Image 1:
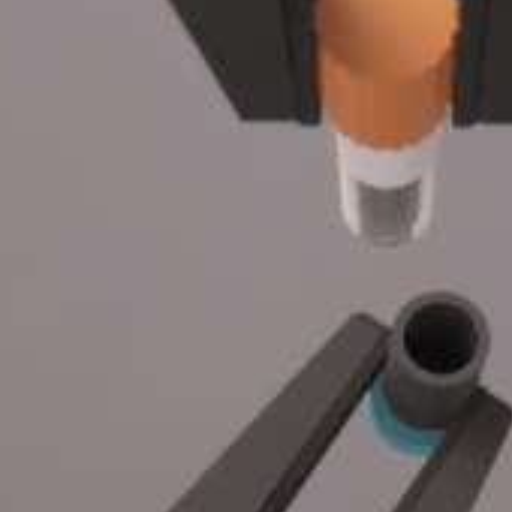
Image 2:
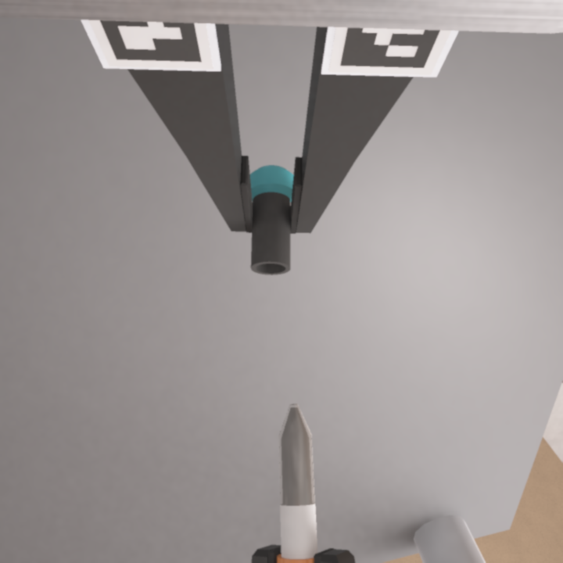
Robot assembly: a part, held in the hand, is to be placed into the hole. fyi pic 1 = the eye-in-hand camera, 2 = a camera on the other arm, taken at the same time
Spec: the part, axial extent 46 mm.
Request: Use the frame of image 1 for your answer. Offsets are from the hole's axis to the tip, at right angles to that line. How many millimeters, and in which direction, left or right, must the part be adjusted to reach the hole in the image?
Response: 7.7 mm, right
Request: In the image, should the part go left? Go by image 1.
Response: No
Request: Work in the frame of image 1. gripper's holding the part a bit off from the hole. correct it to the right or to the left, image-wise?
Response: to the right
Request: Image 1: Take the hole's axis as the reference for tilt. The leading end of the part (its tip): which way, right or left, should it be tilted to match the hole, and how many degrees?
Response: Left, 2.8°
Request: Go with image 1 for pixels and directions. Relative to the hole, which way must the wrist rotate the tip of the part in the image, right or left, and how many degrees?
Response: Left, 2.8 degrees
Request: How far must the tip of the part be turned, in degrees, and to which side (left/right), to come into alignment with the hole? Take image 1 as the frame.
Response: 2.8 degrees, left
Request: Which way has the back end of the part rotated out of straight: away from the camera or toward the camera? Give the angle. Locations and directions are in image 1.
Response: Toward the camera, 1.8°
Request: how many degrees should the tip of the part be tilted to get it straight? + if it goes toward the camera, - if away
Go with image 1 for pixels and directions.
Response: +1.8°
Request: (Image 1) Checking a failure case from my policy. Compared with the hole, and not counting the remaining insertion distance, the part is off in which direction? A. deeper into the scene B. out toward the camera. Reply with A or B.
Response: B
